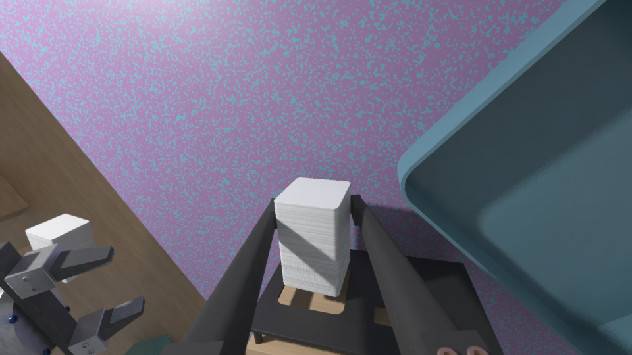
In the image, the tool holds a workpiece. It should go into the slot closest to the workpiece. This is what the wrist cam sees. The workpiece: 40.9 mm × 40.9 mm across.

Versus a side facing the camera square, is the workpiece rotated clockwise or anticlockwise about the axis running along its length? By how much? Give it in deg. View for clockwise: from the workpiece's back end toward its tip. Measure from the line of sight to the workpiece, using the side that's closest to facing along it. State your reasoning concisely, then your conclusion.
Across its tip, its midline runs from x=293, y=265 to x=345, y=276
Square to the camera, that would run from x=291, y=271 to x=345, y=269
So it's rolled about 20° clockwise
Final answer: 20 degrees clockwise
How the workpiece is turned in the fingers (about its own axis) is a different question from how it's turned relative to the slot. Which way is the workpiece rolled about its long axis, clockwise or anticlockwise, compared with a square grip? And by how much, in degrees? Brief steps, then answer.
Across its tip, its midline runs from x=293, y=265 to x=345, y=276
Square in the fingers, that would run from x=291, y=271 to x=345, y=269
So it's rolled about 20° clockwise
Final answer: 20 degrees clockwise
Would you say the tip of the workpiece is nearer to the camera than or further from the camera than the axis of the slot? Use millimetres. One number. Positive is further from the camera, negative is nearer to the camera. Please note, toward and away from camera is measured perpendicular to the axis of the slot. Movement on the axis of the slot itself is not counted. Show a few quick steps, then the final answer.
Tip at x=318, y=270, slot at x=316, y=282
Gap along the axis ≈ 5.7 mm
Pushed straight in, it lands at x=318, y=276
Its miss has a component of 6.3 px further from the camera
Scale that way ≈ 1.0 px/mm
Offset = 6.3 / 1.0 = 6.3 mm
Final answer: 6.3
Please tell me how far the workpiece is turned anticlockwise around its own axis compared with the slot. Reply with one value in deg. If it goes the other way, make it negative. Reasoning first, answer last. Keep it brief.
Across its tip, its midline runs from x=293, y=265 to x=345, y=276
Matched to the slot, that would run from x=292, y=266 to x=345, y=274
So it's rolled about 4° clockwise
Final answer: -4
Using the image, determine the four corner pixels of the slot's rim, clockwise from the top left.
x=296, y=258, x=351, y=265, x=342, y=315, x=275, y=302
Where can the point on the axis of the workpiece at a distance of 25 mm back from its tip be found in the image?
x=317, y=243
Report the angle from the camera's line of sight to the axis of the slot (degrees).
46
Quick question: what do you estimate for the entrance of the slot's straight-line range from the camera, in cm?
19.7 cm
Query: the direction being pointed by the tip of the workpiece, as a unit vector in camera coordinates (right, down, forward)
[0.04, 0.93, 0.37]
